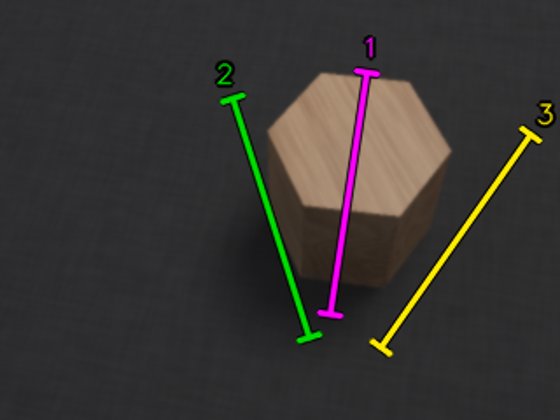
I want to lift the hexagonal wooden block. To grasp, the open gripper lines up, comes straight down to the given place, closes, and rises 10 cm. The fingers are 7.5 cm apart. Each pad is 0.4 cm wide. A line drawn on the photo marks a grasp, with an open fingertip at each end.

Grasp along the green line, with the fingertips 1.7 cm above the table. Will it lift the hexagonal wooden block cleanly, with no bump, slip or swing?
No
